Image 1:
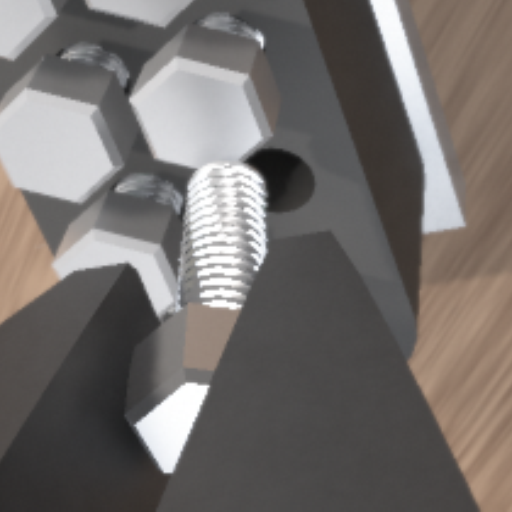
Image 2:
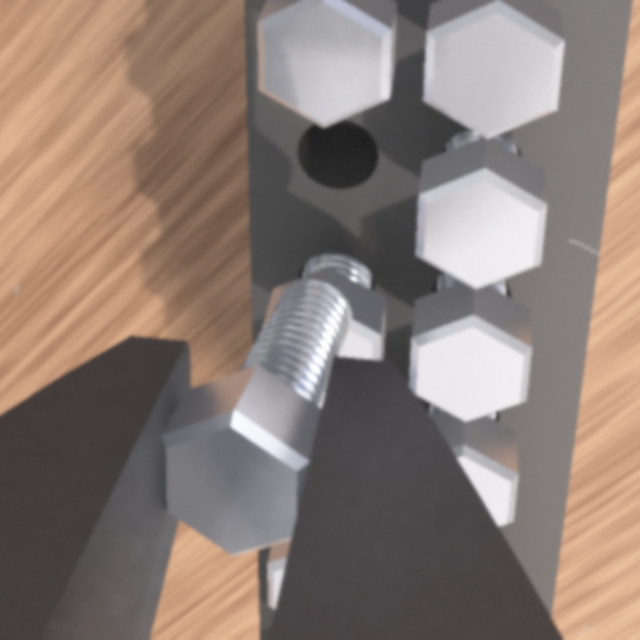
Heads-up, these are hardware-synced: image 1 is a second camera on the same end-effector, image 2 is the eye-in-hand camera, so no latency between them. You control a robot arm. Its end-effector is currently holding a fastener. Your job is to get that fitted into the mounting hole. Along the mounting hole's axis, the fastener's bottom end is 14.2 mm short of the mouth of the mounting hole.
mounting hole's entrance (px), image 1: [275, 180]
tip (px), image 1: [227, 188]
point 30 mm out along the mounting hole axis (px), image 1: [227, 390]
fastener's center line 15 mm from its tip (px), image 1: [221, 308]
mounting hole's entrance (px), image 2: [337, 154]
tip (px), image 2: [315, 311]
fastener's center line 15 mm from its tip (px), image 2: [274, 398]
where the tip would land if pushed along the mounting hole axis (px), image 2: [332, 231]
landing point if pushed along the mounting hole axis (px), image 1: [250, 105]
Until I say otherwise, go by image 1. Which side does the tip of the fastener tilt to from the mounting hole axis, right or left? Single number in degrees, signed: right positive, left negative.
-9
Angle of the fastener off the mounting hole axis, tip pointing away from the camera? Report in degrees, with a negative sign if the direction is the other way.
-3
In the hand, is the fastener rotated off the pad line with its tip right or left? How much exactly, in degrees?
6 degrees left
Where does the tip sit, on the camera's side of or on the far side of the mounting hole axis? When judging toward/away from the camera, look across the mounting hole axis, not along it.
camera's side
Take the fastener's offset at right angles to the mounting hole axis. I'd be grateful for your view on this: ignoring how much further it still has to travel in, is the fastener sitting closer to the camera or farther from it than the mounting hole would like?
closer
